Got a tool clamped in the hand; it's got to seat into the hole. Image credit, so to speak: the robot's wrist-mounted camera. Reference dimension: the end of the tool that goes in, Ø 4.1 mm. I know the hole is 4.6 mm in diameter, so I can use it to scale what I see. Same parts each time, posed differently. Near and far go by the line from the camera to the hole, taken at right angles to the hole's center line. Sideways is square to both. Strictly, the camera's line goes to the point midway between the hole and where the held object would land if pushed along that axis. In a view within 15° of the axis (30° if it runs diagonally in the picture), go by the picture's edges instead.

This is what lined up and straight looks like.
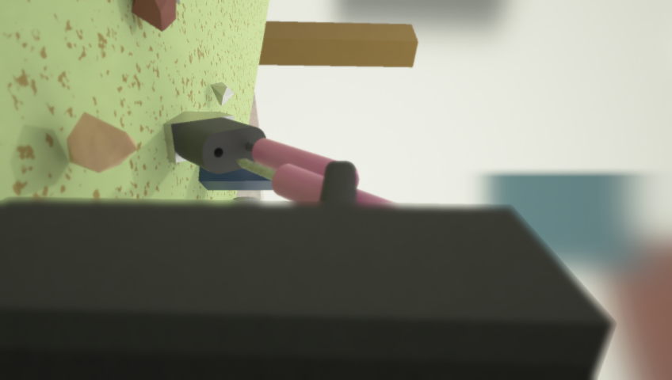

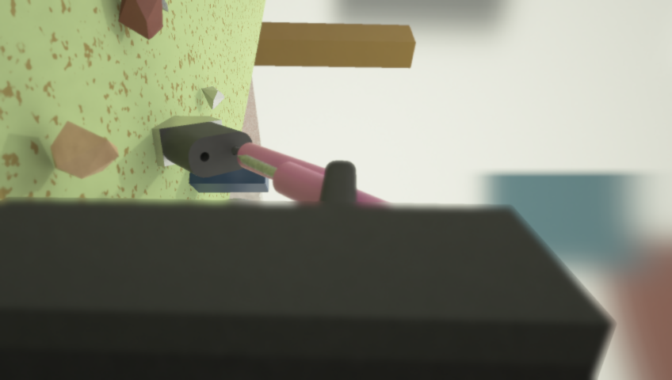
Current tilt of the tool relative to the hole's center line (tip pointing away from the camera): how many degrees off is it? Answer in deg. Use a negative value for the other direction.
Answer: 0
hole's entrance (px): (204, 156)
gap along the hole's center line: 22.9 mm

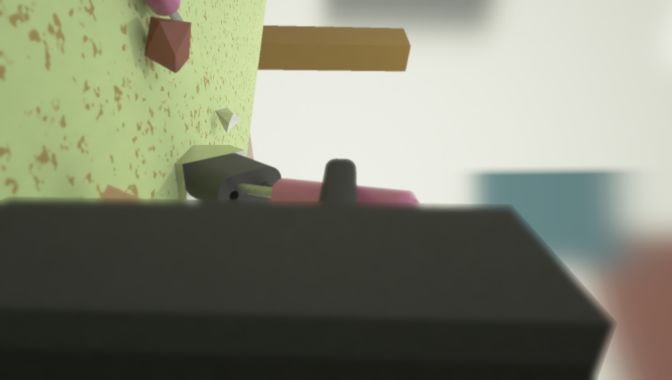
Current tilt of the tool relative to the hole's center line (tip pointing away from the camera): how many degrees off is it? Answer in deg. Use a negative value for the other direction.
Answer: 5
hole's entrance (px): (234, 195)
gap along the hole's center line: 0.2 mm

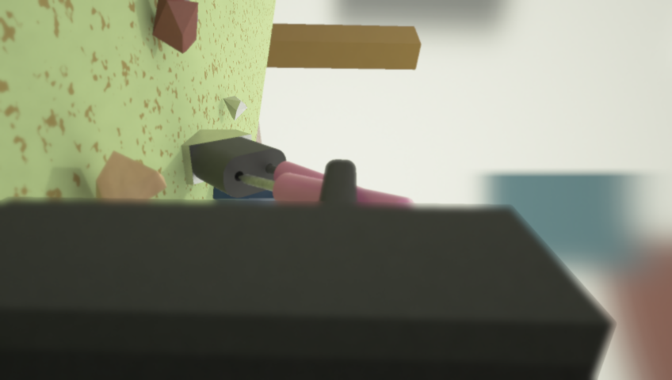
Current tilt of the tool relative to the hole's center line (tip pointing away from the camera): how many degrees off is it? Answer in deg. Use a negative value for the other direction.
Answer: 4
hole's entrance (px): (239, 176)
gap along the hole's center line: 2.0 mm
